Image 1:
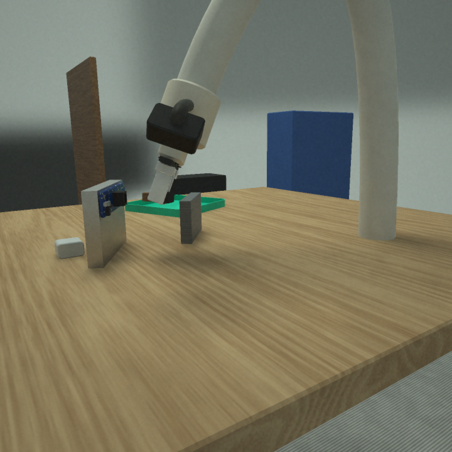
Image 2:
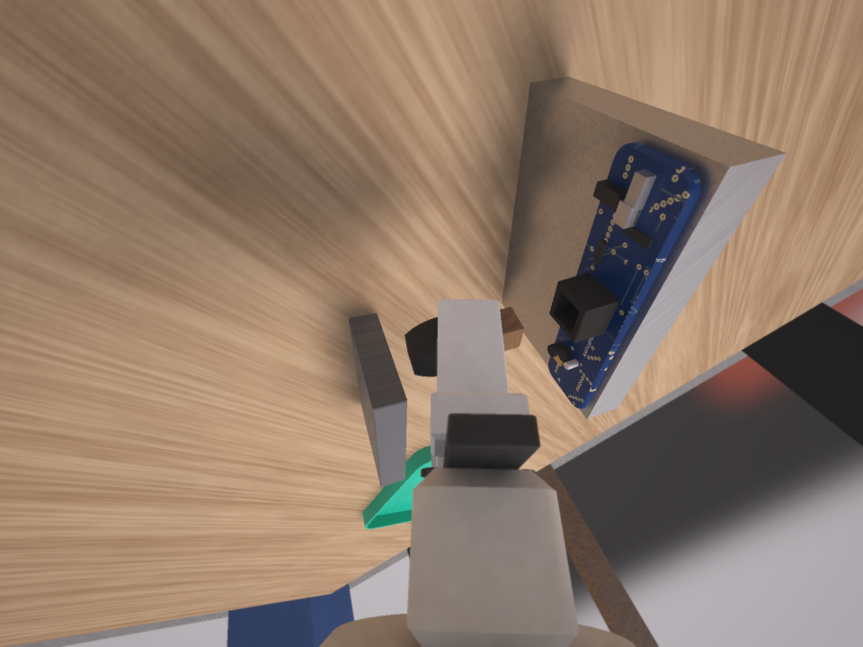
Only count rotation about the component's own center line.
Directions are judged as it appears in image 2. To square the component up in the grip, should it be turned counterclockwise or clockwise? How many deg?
7° clockwise
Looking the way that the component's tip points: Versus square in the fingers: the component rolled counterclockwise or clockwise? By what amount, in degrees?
7° counterclockwise
